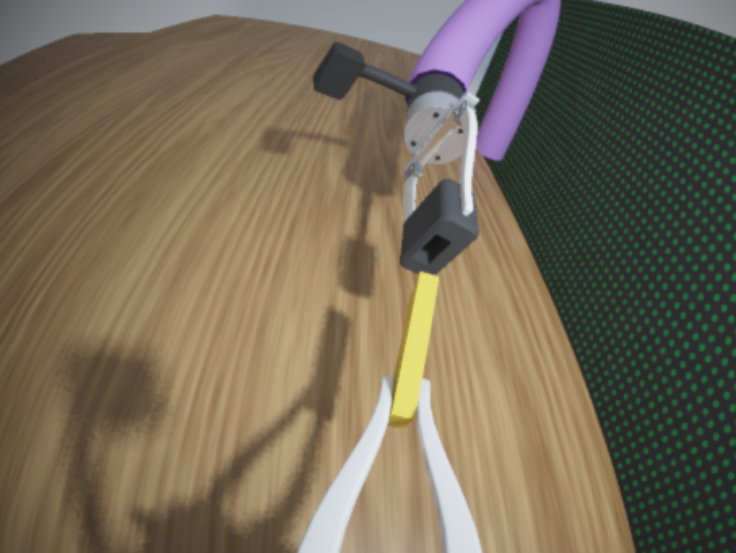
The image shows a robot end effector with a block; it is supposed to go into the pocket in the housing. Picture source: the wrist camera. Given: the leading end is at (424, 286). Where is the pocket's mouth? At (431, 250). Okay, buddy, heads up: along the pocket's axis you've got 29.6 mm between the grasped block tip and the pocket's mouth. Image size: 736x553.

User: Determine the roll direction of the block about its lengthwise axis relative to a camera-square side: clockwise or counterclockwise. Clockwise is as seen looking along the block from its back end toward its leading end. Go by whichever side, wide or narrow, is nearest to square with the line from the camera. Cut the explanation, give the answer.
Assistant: clockwise
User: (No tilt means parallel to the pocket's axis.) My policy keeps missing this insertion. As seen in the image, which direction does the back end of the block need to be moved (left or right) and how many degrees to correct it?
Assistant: Right, 7 degrees
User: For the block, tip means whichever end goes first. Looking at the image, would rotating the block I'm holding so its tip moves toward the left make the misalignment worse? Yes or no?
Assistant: No
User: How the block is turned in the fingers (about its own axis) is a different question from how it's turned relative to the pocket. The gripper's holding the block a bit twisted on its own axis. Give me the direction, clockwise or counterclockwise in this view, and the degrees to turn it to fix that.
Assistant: Counterclockwise, 11°
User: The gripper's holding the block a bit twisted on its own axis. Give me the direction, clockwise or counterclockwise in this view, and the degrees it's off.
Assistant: Clockwise, 11°
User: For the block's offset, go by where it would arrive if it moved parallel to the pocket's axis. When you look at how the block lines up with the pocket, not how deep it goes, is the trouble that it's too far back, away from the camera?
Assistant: No
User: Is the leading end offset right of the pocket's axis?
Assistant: no
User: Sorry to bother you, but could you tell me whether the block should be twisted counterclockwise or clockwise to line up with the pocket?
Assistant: Clockwise
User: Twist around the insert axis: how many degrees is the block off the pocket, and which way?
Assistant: 20°, counterclockwise
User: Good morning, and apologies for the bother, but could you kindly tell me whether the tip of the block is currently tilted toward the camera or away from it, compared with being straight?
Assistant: Toward
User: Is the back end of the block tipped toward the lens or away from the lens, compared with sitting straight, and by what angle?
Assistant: Away from the lens, 3°
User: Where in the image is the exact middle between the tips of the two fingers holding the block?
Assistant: (405, 380)
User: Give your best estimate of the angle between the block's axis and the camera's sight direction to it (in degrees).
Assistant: 55°
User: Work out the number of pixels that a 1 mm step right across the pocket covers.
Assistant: 1.7
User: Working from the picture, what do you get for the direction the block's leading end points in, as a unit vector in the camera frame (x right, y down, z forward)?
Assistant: [0.17, -0.79, 0.60]
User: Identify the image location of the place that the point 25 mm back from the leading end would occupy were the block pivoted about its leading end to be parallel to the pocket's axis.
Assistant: (422, 327)
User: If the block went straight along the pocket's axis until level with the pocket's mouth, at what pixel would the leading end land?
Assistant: (425, 245)
